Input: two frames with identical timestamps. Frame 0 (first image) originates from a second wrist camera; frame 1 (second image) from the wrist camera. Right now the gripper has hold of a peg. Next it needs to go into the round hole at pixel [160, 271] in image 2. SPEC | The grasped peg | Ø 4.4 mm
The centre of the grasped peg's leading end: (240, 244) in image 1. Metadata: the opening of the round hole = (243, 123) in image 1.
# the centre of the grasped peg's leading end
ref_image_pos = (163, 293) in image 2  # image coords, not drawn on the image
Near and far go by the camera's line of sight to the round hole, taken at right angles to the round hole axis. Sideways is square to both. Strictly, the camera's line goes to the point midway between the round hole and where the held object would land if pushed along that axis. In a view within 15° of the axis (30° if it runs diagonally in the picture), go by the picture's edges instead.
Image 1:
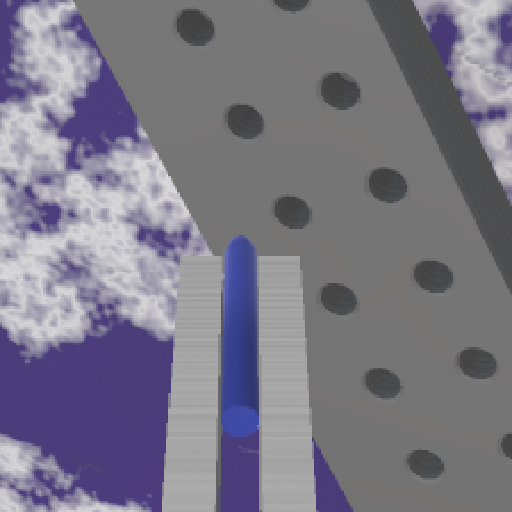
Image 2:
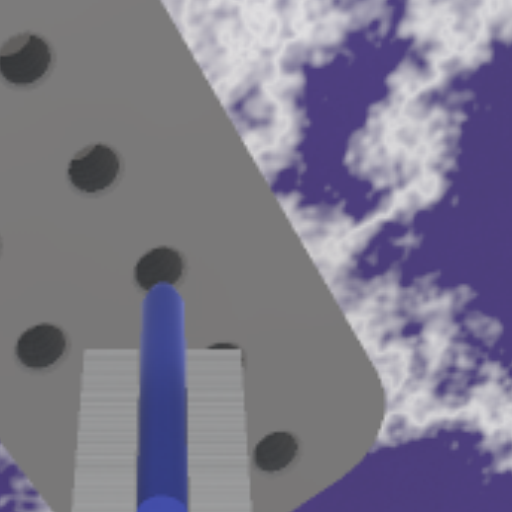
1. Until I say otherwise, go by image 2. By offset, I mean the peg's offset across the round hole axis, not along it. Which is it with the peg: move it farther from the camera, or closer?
Move it farther from the camera, 9.5 mm.
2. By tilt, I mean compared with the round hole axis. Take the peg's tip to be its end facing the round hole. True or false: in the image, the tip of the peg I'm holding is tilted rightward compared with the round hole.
True
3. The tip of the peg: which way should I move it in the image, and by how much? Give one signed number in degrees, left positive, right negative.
17°
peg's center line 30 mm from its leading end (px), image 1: (240, 391)
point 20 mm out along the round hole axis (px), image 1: (196, 196)
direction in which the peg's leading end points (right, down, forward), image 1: [0.00, -0.39, 0.92]
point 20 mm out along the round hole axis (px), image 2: (219, 363)
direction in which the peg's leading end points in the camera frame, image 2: [0.00, -0.39, 0.92]
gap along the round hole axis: 17.5 mm
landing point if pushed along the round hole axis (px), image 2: (114, 216)
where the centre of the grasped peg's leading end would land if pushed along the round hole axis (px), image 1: (278, 177)
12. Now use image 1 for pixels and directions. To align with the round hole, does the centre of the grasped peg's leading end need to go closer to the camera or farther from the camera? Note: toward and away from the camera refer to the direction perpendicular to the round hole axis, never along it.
closer
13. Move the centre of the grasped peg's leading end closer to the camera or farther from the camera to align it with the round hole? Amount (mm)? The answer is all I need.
closer, 4.8 mm
